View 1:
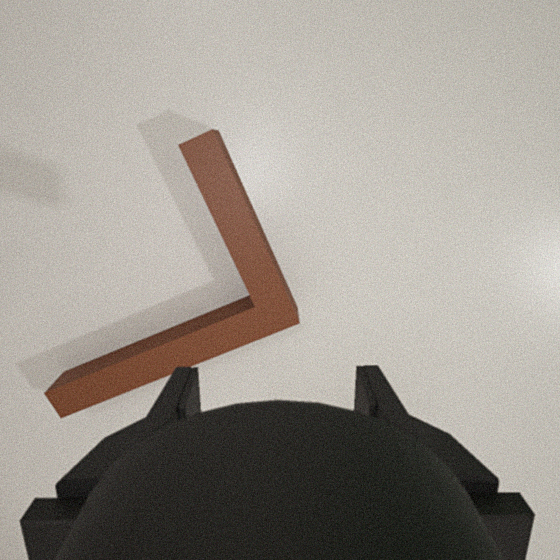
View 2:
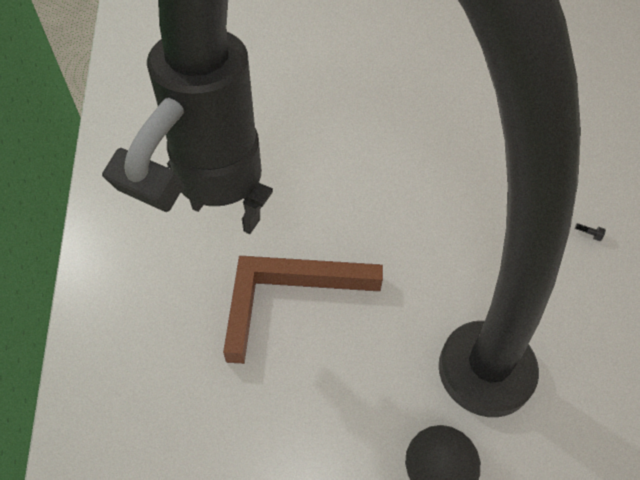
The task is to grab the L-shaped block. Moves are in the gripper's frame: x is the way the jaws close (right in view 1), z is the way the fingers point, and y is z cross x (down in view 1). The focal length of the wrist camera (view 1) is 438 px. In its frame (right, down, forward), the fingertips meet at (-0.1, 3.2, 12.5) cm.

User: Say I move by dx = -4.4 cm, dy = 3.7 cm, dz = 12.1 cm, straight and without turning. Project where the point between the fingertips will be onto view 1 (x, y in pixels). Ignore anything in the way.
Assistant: (201, 335)

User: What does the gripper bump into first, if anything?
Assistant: The L-shaped block

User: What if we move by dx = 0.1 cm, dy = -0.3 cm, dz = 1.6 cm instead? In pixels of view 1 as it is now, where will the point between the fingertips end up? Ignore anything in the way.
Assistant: (280, 358)

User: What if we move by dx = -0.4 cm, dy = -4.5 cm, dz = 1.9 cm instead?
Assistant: (261, 225)

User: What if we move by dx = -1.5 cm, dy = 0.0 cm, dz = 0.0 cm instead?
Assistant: (224, 393)

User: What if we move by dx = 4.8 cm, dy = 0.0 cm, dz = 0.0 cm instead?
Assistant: (444, 391)

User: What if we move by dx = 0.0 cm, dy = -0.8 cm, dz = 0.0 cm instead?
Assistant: (277, 369)

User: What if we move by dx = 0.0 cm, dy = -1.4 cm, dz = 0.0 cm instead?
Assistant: (277, 350)

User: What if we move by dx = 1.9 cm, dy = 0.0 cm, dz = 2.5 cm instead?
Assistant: (331, 352)

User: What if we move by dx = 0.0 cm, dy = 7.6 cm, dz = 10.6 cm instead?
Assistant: (277, 409)
